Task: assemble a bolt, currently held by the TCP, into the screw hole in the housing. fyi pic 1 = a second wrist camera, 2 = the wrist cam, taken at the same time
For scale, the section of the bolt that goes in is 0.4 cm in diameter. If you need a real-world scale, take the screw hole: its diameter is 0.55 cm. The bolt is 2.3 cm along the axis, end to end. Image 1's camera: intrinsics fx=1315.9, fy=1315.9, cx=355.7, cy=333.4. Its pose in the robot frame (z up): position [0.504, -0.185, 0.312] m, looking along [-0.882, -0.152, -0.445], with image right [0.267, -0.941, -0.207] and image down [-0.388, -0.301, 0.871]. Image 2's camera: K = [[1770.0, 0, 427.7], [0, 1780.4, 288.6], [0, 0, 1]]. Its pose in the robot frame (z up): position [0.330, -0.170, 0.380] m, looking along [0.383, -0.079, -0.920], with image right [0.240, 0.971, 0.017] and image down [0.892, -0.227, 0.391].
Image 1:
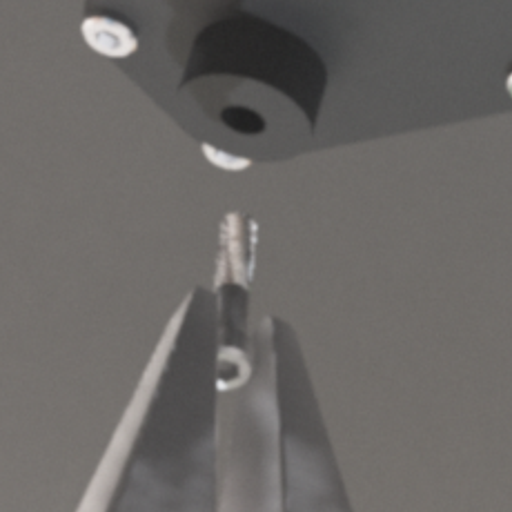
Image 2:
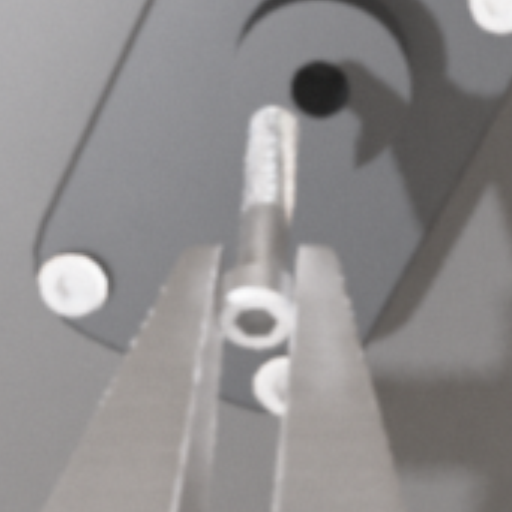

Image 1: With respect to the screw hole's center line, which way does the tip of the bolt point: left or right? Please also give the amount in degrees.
Left, 7°

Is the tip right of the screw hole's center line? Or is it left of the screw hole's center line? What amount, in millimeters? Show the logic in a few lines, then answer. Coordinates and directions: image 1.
Tip at (238, 224), screw hole at (243, 120)
Gap along the axis ≈ 12.8 mm
Pushed straight in, it lands at (265, 135)
Its miss has a component of 25.2 px right
Scale that way ≈ 8.52 px/mm
Offset = 25.2 / 8.52 = 3.0 mm
Final answer: Right, 3.0 mm

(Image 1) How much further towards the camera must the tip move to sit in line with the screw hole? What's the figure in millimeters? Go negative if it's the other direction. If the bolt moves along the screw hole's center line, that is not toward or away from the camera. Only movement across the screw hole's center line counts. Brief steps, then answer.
Image 1: tip at (238, 224), screw hole at (243, 120)
Image 2: tip at (274, 125), screw hole at (319, 89)
Let g be the gap along the axis, d the offset away from image 1's camera, and s the offset to the right in image 1
s ≈ 3.0 mm
In image 1 it looks 11.5 mm out along the axis: 0.83 g + 0.56 d - 0.01 s = 11.5
In image 2 it looks 3.5 mm out along the axis: 0.29 g - 0.87 d + 0.4 s = 3.5
Solving: g = 12.8 mm, d = 1.6 mm
Final answer: +1.6

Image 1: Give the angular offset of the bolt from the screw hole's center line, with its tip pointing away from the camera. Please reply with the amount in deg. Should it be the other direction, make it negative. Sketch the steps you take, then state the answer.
If it were straight, the bolt would be seen about 60° from end-on
It's seen about 40° from end-on
Its tail end leans 60 - 40 = 20° towards the camera, so its tip points away from the camera
Final answer: +20
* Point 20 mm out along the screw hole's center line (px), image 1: (199, 264)
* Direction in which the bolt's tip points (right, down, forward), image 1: [0.00, -0.70, 0.71]
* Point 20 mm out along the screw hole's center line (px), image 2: (310, 161)
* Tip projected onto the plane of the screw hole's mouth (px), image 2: (283, 82)
